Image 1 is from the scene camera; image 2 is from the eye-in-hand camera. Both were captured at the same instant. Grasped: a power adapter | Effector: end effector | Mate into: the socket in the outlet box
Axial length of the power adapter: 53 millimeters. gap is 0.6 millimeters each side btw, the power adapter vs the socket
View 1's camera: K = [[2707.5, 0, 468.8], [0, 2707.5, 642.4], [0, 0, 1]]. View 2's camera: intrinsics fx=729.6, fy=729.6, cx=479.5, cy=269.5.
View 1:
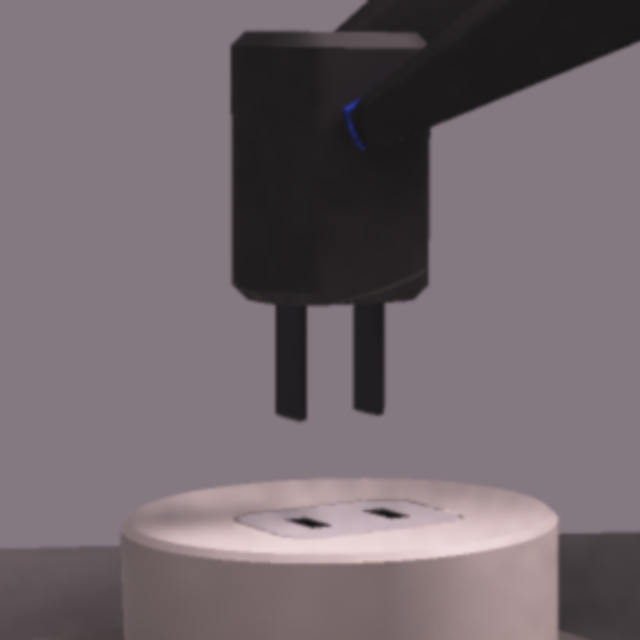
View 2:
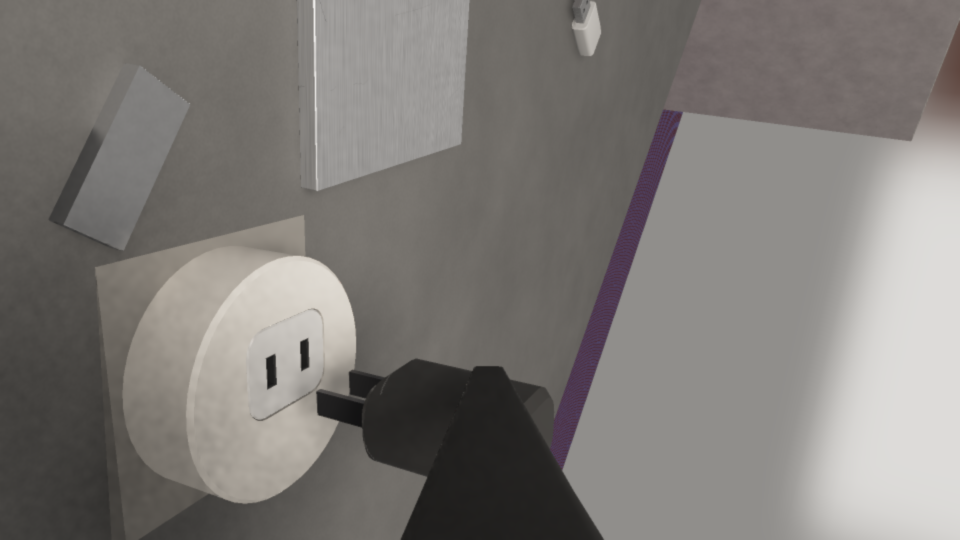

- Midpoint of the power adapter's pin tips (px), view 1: (330, 416)
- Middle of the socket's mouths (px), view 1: (348, 518)
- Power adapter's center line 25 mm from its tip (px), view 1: (330, 238)
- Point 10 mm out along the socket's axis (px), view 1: (346, 448)
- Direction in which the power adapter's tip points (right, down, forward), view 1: [-0.01, 0.98, 0.22]
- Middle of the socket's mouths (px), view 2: (288, 362)
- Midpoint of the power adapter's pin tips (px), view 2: (334, 391)
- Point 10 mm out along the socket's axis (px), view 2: (320, 370)
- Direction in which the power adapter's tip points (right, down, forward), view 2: [-0.89, -0.14, 0.43]
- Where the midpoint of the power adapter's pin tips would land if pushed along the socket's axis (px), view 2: (289, 379)
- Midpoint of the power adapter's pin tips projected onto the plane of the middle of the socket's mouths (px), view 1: (332, 513)

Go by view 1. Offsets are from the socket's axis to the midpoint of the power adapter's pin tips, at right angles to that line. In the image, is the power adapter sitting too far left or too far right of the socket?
Left

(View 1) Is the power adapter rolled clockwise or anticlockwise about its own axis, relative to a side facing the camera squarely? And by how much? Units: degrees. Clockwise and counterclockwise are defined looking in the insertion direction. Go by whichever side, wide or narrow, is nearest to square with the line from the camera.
Anticlockwise, 31 degrees

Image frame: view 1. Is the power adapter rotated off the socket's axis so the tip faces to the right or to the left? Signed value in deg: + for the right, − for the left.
-1

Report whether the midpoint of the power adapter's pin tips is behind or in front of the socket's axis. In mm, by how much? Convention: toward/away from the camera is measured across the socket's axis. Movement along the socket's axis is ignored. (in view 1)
Behind, 4 mm

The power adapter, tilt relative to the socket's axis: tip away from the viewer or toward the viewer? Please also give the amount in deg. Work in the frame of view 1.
0 degrees

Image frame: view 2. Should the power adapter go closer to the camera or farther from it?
Closer

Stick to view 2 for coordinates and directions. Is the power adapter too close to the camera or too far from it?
Too far
